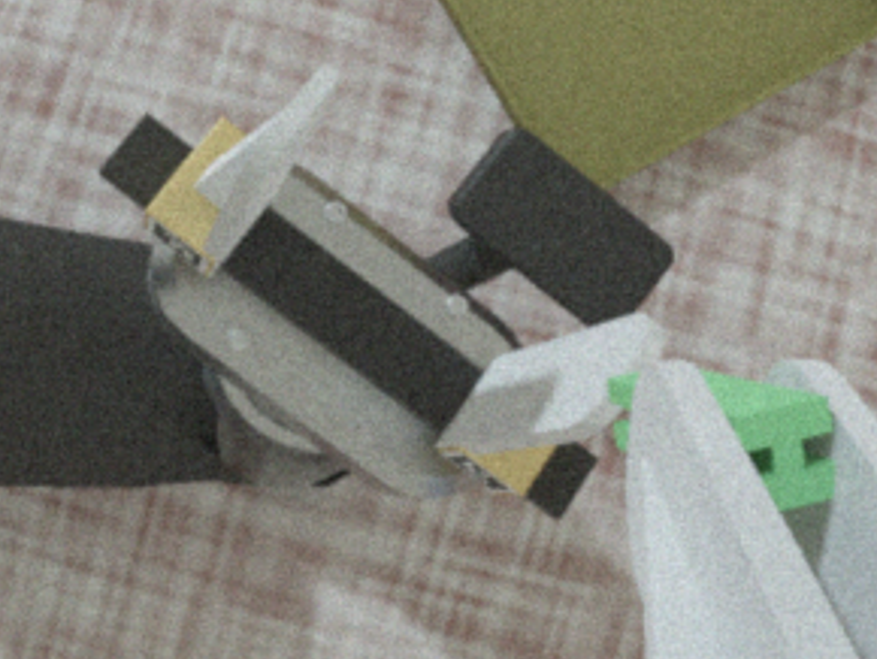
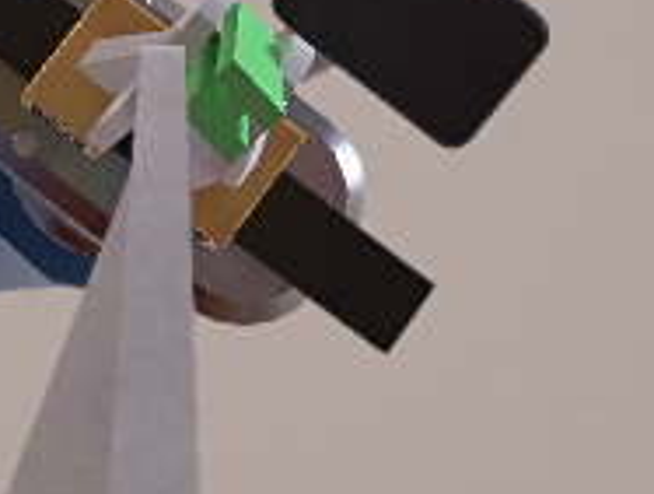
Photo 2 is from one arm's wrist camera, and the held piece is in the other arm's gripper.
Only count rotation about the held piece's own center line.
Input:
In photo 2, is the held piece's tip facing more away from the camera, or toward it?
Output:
Toward
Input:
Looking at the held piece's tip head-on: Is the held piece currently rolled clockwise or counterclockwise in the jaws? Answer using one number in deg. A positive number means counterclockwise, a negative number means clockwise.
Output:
-10
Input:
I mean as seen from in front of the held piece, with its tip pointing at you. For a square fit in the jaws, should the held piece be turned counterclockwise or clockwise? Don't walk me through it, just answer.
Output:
Counterclockwise
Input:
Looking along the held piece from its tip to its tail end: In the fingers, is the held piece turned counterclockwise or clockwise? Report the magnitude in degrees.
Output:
10° clockwise
